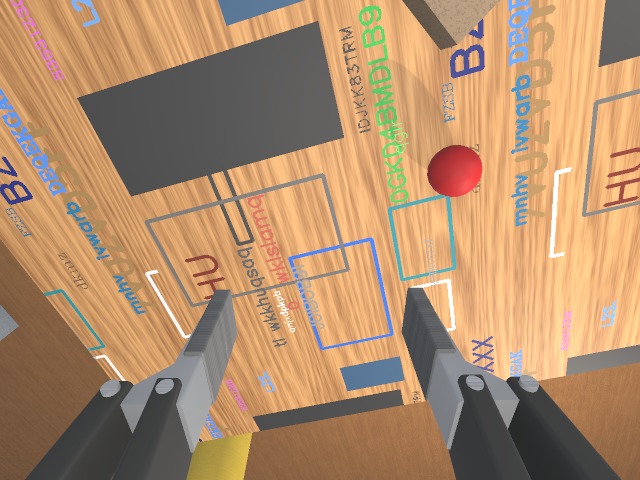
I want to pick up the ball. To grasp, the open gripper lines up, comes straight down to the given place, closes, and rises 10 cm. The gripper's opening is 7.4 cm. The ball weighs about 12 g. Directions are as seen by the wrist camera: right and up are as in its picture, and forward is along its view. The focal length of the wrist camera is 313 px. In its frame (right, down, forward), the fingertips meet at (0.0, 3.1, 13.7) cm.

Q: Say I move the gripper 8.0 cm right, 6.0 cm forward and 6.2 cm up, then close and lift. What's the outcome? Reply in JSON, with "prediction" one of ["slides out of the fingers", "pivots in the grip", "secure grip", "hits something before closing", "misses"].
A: {"prediction": "slides out of the fingers"}
